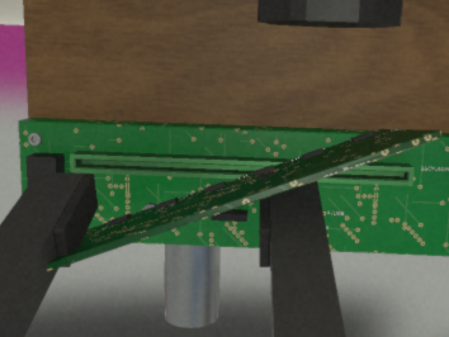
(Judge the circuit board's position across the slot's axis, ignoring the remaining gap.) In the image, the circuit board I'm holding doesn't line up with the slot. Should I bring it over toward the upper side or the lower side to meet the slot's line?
upper

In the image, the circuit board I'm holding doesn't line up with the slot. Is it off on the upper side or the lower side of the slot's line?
lower

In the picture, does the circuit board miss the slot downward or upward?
It misses downward in the picture.

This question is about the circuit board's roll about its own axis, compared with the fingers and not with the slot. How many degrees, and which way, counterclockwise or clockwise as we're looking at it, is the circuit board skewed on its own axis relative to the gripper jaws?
19 degrees counterclockwise

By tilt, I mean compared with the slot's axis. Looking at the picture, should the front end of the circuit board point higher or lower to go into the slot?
higher

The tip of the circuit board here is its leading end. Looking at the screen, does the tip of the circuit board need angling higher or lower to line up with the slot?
Higher

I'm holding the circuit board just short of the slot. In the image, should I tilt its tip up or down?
Up

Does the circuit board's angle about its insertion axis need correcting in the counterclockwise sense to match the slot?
No.

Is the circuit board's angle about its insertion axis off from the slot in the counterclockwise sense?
Yes.

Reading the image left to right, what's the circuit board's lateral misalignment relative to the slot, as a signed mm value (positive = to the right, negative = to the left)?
-5.4 mm

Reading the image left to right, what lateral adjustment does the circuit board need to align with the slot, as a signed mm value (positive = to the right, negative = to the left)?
+5.4 mm

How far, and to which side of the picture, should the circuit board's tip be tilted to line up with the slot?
2° to the right

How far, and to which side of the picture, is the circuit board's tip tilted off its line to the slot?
2° to the left

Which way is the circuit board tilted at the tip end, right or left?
Left
